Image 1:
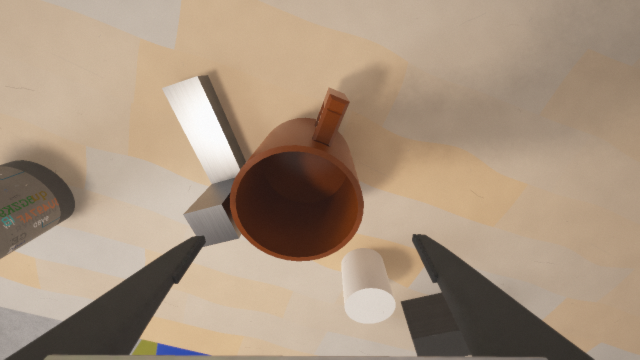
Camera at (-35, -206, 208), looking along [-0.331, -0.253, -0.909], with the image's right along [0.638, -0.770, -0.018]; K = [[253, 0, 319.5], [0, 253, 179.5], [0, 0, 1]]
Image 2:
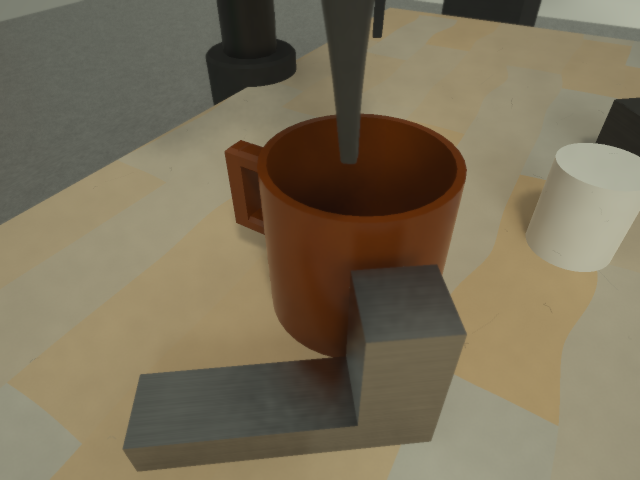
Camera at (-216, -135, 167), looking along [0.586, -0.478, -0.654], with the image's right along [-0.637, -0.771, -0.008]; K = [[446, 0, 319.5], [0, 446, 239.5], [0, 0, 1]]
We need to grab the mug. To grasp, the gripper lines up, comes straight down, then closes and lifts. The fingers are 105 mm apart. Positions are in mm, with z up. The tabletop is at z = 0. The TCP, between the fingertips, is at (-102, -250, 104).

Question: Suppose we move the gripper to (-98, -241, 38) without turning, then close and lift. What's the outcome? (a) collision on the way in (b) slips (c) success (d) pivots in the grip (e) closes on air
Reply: c

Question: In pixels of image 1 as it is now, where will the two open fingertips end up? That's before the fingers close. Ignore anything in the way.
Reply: (235, 172) and (379, 170)

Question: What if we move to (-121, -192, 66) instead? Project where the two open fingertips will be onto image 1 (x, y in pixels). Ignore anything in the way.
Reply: (132, 169) and (302, 167)

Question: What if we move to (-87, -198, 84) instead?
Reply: (146, 141) and (351, 137)

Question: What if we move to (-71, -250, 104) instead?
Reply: (237, 198) and (462, 195)

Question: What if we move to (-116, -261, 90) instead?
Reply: (220, 247) and (399, 246)

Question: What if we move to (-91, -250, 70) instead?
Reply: (237, 193) and (407, 191)

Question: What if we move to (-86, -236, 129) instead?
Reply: (164, 235) and (439, 232)

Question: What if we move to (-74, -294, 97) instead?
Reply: (306, 241) and (503, 240)
